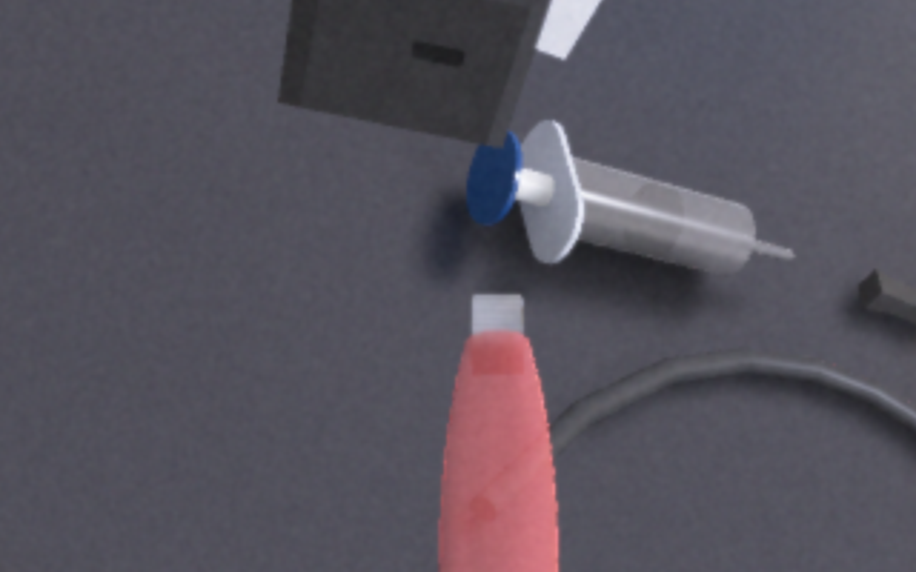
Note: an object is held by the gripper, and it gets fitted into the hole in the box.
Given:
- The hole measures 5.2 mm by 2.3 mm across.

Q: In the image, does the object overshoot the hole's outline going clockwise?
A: No.
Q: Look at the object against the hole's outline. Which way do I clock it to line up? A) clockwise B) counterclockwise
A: A
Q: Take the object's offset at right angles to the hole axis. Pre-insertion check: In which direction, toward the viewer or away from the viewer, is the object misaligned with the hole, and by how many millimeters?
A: Away from the viewer, 2.3 mm
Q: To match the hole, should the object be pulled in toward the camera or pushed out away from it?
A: Pulled in
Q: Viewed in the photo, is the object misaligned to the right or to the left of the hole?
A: Right
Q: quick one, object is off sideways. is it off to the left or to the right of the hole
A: to the right
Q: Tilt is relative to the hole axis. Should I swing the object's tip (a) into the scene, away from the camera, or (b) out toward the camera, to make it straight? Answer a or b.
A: b
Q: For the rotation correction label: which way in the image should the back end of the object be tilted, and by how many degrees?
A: Left, 2°
